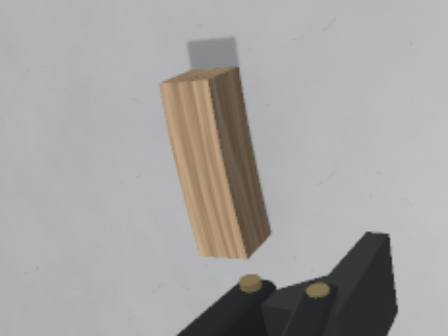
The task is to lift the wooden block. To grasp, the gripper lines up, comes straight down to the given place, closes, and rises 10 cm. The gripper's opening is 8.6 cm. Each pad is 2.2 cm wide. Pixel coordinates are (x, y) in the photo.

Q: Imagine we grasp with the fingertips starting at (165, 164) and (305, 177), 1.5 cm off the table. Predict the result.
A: It's held firmly, and lifts cleanly.
